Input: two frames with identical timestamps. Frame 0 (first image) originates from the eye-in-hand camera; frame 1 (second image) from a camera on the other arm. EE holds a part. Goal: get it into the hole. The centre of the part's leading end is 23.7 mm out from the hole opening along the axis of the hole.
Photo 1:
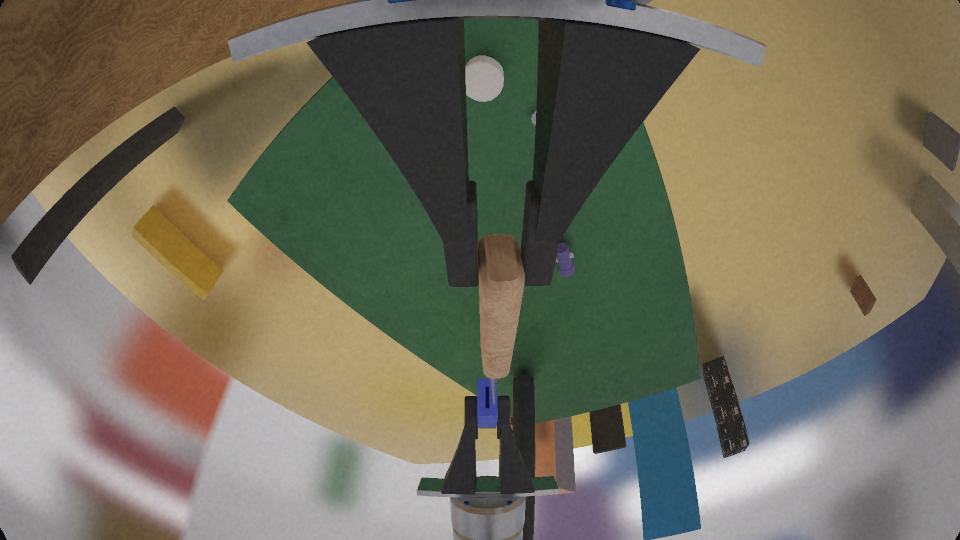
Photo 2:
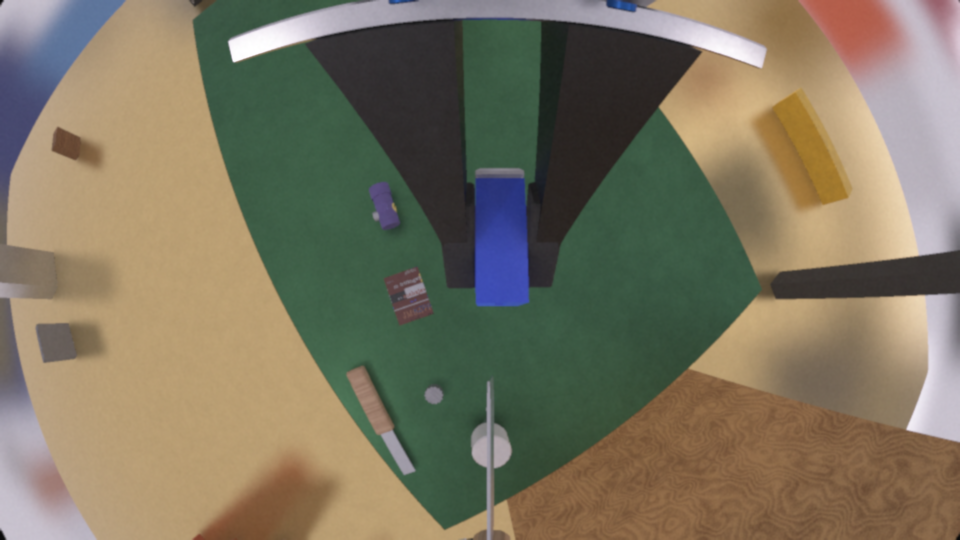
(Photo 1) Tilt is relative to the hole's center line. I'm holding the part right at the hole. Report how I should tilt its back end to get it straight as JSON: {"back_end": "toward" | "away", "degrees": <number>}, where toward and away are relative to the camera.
{"back_end": "away", "degrees": 3}

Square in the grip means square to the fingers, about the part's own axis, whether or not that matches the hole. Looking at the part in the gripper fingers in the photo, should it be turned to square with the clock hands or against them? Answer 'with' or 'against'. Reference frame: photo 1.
with

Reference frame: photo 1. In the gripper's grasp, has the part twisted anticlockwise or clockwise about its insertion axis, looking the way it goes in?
Anticlockwise

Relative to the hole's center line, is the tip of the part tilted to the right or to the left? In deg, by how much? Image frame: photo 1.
0°

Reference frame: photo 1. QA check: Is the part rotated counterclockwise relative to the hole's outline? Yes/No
Yes

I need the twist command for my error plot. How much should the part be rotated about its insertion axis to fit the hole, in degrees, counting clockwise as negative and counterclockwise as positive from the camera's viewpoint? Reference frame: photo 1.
-5°

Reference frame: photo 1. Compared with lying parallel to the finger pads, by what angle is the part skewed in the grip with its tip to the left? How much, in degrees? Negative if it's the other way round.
0

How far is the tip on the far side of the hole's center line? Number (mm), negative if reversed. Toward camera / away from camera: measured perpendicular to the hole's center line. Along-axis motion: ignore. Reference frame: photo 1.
-5.4

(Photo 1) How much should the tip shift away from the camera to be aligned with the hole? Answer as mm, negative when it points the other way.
5.4
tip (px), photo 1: (492, 393)
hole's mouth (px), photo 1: (487, 396)
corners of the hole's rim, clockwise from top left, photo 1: (485, 386), (489, 386), (489, 407), (485, 407)
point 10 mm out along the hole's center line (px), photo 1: (487, 392)
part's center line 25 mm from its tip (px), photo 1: (493, 381)
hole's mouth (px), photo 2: (500, 304)
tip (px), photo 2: (490, 378)
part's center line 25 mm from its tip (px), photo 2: (490, 451)
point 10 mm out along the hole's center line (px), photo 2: (500, 334)
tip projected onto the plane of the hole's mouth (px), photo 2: (490, 304)
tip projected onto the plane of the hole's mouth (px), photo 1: (491, 403)

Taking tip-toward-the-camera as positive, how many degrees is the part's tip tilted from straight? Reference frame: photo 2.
-3 degrees
